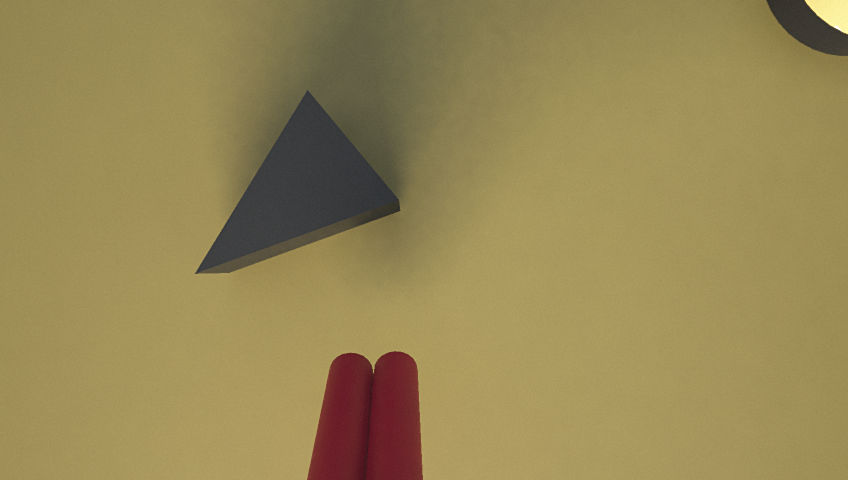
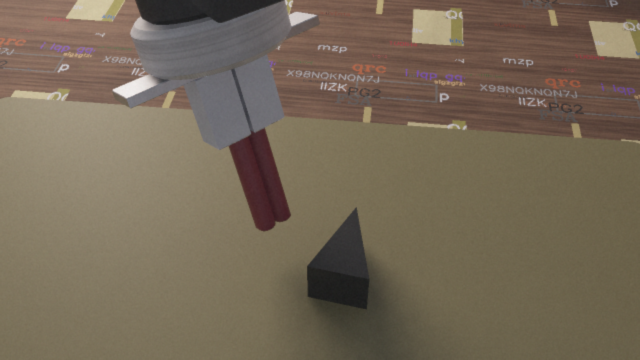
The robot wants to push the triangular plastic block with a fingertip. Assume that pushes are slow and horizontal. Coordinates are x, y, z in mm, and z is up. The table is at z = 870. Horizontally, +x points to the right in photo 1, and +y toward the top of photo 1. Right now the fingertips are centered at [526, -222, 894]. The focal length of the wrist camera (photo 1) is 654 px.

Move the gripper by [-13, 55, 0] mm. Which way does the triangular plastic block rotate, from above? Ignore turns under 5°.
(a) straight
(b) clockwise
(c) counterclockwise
c
